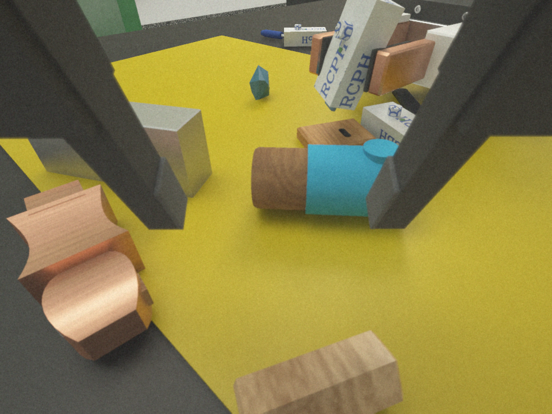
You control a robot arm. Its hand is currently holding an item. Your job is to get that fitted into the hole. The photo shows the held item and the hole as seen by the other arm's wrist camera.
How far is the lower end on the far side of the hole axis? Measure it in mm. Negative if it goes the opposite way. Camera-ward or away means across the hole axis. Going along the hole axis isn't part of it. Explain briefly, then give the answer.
Lower end at [329, 106], hole at [344, 132]
Gap along the axis ≈ 19.9 mm
Pushed straight in, it lands at [326, 136]
Its miss has a component of 5.2 px to the near side
Scale that way ≈ 0.72 px/mm
Offset = 5.2 / 0.72 = 7.2 mm
Answer: -7.2

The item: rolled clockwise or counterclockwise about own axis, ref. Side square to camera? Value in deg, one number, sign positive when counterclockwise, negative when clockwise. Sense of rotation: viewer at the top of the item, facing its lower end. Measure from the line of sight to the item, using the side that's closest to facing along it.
35

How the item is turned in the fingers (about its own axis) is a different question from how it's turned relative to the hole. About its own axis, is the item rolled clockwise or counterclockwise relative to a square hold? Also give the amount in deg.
Clockwise, 24°

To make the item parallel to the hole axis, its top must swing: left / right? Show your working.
Lower end at [329, 106]
50 mm back along its center line: [369, 16]
If it were straight, that would be at [338, 10]
The difference has a component of 31.4 px right
At about 2.03 px/mm, that's 31.4 / 2.03 = 15.5 mm
Its top leans asin(15.5 / 50) = 18° that way, so its lower end points left
Answer: Left

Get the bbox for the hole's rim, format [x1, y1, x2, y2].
[339, 128, 350, 136]

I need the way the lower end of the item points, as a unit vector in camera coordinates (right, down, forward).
[-0.29, 0.70, 0.66]

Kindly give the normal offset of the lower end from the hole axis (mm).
13.2 mm
